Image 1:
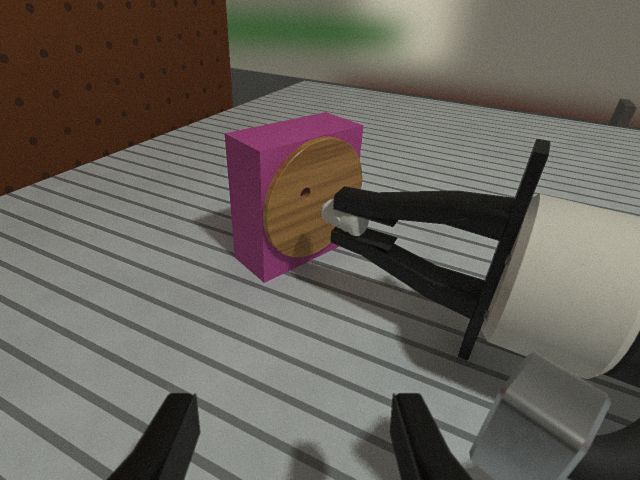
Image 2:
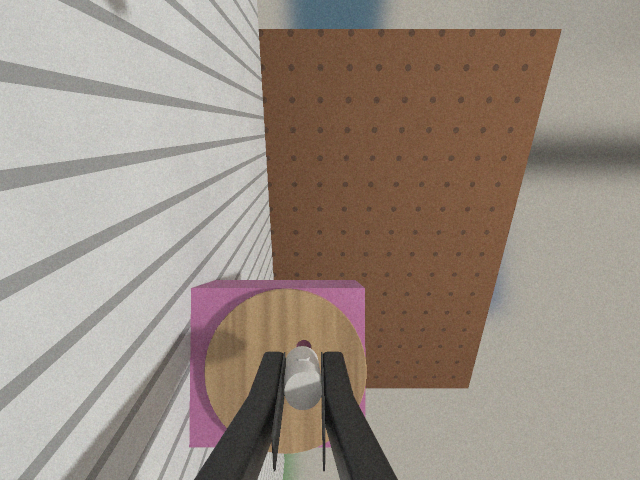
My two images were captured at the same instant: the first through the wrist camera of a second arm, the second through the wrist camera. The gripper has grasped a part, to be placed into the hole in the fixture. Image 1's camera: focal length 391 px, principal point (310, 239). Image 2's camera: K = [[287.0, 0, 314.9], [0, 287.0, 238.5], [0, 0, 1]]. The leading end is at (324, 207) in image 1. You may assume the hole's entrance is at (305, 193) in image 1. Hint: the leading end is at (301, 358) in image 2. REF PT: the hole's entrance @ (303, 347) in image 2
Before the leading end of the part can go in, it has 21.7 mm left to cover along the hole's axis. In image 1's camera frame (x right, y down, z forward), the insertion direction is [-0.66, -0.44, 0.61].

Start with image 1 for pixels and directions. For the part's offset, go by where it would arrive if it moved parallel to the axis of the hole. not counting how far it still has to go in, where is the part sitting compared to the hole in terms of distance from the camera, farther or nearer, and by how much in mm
nearer, 2.1 mm
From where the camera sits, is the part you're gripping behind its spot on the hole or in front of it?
In front
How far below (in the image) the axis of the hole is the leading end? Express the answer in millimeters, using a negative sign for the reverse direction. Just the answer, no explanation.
1.8
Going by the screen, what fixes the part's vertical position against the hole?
Bring it higher
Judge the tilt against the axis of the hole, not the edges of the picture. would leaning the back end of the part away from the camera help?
yes
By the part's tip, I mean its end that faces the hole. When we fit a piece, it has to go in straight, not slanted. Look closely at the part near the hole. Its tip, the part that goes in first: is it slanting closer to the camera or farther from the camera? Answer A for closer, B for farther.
B
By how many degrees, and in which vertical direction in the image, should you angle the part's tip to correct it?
3.3° up
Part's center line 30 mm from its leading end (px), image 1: (359, 224)
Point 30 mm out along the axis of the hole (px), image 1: (336, 211)
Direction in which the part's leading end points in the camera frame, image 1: [-0.66, -0.38, 0.65]
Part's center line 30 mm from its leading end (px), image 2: (303, 389)
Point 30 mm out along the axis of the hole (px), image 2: (300, 371)
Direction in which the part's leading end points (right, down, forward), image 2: [-0.07, 0.02, 1.00]
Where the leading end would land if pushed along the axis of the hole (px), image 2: (303, 342)
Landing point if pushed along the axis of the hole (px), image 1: (302, 194)
